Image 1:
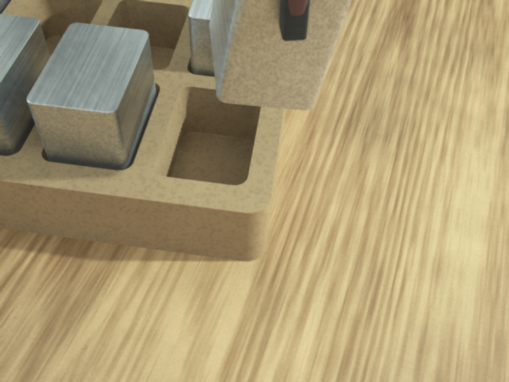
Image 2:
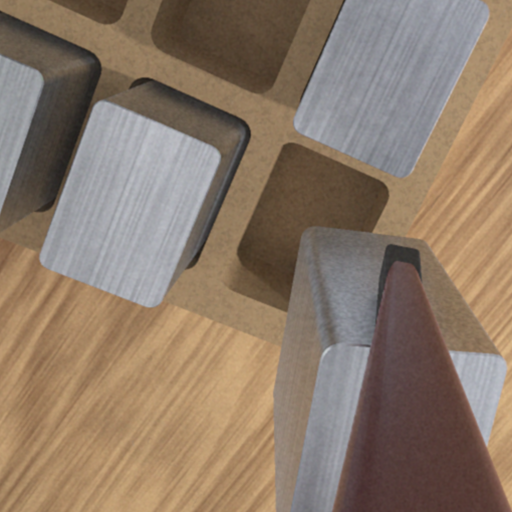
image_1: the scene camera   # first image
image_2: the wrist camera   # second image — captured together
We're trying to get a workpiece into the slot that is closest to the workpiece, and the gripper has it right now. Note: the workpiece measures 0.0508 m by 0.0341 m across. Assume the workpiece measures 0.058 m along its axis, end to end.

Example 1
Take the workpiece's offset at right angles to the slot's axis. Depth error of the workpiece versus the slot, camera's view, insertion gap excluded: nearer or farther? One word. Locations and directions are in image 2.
farther
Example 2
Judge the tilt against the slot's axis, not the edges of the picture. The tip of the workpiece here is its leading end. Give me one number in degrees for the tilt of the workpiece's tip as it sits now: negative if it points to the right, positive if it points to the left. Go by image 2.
+9.8°
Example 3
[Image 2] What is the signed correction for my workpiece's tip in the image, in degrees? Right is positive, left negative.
9.8°
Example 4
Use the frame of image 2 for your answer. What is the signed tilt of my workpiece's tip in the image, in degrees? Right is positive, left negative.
-9.8°
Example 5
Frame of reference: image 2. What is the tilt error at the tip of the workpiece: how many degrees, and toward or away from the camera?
3.0° away from the camera
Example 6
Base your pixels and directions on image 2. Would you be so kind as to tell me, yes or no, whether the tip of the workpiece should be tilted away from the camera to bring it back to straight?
No
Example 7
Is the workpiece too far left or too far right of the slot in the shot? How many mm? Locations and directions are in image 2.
Right, 18 mm
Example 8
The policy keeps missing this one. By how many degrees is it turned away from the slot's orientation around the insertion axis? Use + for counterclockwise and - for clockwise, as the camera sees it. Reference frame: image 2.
13.6°
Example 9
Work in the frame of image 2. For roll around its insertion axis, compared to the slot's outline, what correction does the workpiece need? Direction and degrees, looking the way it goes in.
Clockwise 13.6°
